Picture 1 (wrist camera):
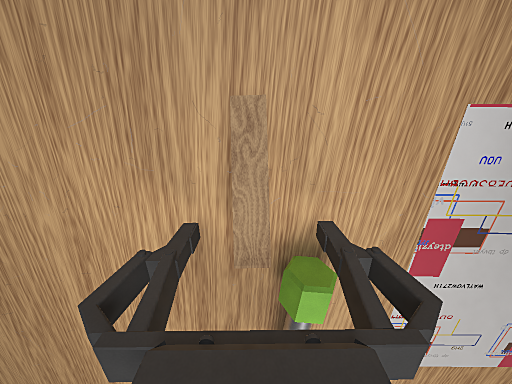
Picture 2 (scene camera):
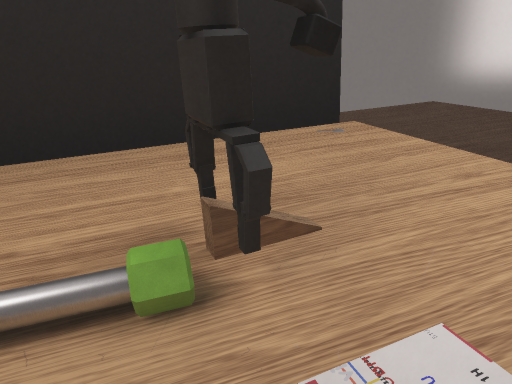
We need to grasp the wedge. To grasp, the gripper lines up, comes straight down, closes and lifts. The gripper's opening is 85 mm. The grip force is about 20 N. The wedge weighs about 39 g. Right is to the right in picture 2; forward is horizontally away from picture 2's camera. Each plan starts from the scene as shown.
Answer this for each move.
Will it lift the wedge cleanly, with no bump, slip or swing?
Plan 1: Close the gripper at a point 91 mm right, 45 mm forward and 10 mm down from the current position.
No
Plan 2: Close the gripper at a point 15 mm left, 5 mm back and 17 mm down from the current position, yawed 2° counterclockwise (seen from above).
Yes
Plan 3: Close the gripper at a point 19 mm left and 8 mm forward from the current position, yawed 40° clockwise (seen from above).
No
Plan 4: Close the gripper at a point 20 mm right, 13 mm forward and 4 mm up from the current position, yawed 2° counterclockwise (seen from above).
Yes
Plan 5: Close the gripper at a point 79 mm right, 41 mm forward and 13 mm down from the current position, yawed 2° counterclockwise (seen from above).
No
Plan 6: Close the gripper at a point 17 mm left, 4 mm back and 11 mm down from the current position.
Yes
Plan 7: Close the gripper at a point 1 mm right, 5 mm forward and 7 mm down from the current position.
Yes
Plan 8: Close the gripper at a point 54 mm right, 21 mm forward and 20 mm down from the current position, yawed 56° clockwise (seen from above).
No
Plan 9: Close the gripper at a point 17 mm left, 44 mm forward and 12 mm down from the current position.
No
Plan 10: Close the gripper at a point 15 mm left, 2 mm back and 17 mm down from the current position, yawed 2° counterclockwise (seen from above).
Yes
